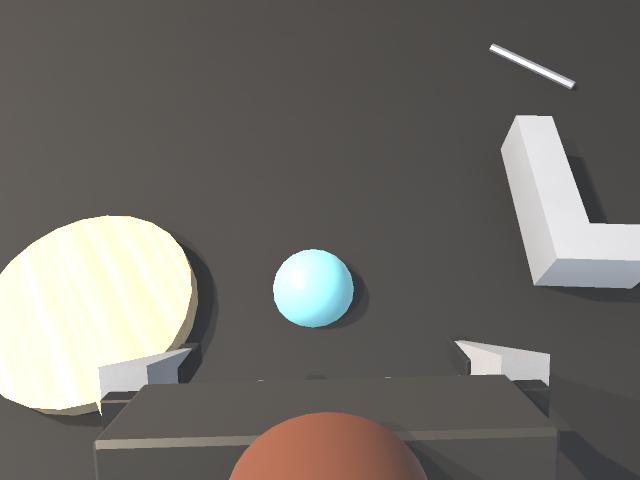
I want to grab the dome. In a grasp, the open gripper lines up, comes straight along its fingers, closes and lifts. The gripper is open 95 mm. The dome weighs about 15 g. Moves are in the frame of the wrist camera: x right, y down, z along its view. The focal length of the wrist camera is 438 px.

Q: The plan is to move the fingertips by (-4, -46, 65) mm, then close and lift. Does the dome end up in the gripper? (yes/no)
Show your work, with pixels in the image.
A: Open fingertips: (227, 236) and (403, 231)
Their height above the table: 30 mm
Way in: clear.
Between the pads: nothing. They close 11 mm to the side of it.
Answer: no
